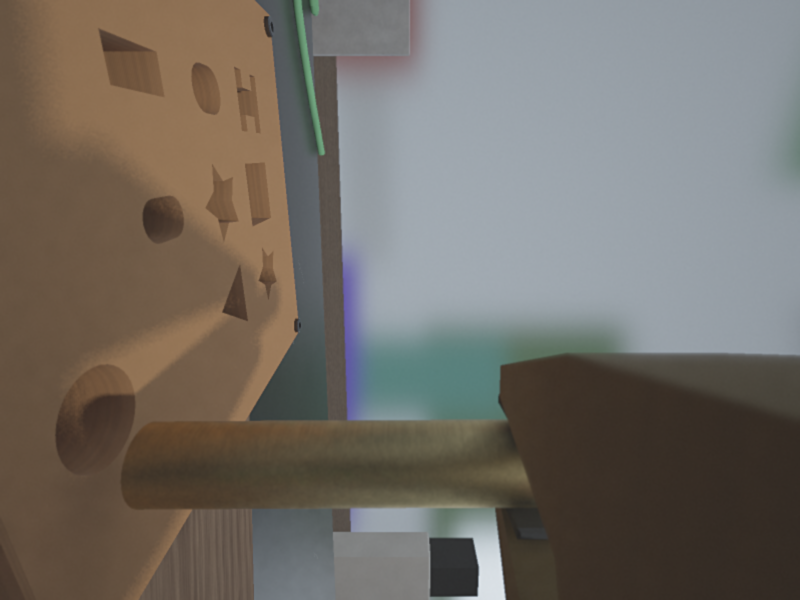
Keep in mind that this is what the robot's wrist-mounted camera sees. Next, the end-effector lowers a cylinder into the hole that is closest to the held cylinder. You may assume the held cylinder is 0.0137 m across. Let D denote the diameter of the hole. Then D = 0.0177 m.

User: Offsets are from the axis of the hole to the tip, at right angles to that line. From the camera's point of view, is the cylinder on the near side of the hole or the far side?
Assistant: The far side.
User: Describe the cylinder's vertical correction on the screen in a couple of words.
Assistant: Move it up
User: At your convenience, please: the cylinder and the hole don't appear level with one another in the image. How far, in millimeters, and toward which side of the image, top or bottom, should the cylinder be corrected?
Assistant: Toward the top, 7 mm
